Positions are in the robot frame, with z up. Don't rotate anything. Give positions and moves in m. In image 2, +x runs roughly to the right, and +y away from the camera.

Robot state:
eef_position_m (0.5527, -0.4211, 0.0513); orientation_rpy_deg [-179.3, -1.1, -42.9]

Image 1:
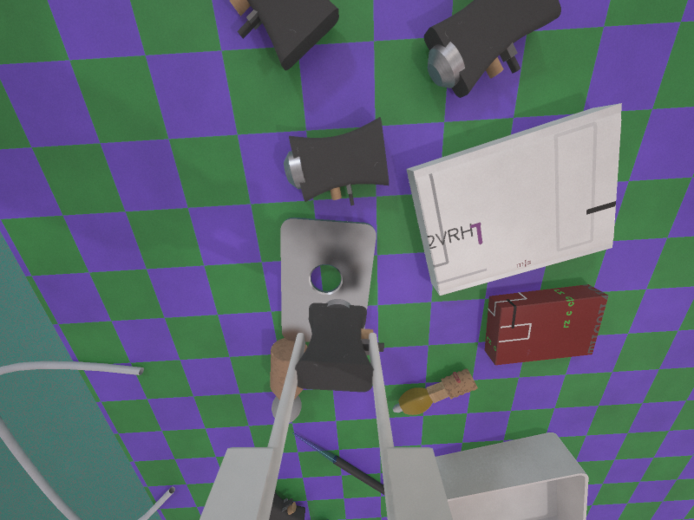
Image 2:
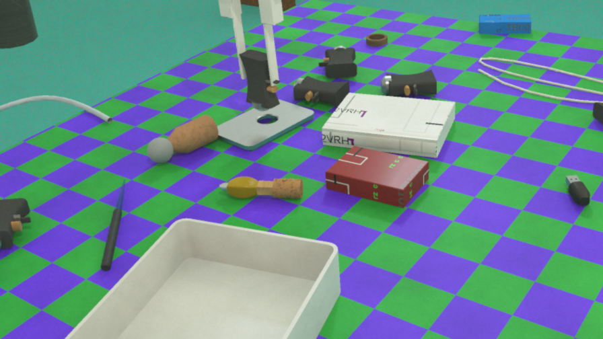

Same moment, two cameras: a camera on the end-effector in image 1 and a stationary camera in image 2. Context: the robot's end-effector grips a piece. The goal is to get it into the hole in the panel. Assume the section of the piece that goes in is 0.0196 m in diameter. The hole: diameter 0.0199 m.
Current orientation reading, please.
[-179.3, -1.1, -42.9]

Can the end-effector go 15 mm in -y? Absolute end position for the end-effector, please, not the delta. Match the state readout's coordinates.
(0.5527, -0.4361, 0.0513)
